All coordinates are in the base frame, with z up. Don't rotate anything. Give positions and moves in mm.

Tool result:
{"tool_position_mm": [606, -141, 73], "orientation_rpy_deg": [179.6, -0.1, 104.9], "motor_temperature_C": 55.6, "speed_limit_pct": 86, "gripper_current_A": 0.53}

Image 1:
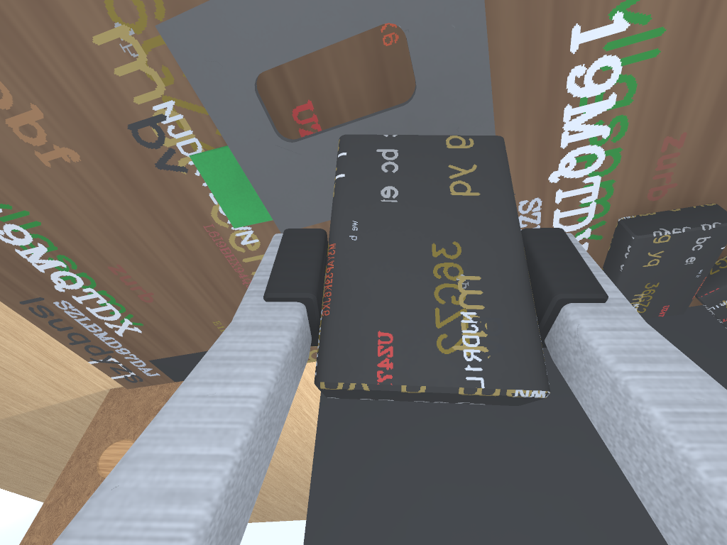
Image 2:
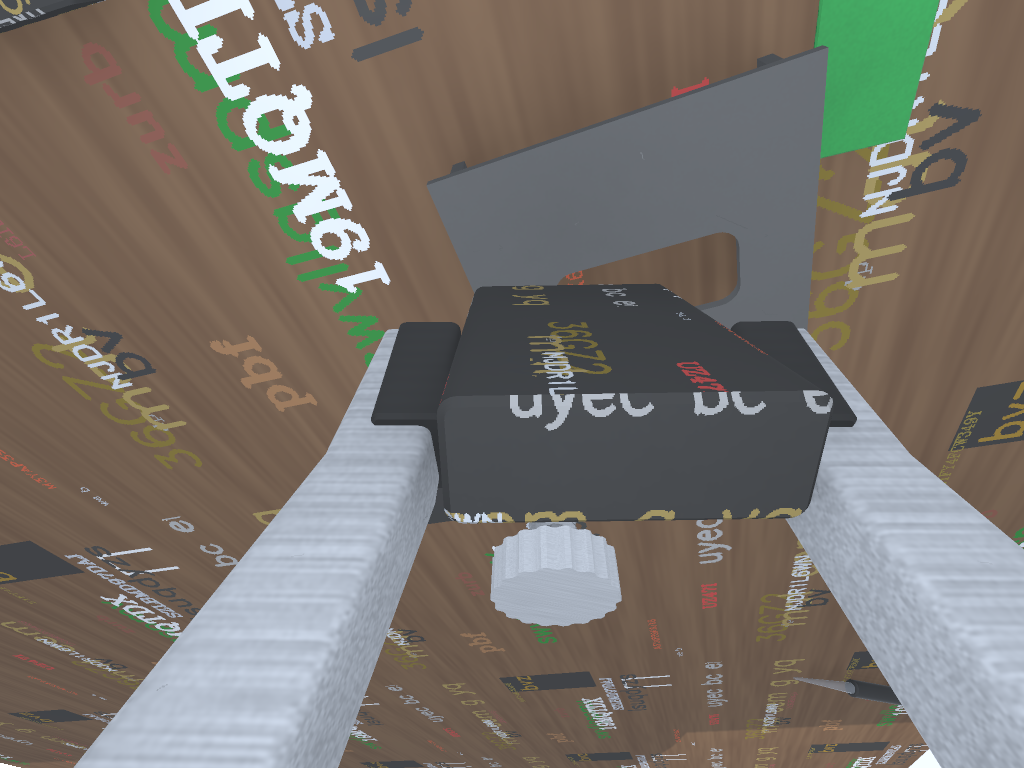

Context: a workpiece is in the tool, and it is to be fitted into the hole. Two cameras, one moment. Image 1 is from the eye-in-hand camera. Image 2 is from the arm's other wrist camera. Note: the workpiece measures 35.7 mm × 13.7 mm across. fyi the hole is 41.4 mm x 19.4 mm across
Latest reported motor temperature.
55.6 C
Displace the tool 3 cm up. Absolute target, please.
[606, -141, 103]
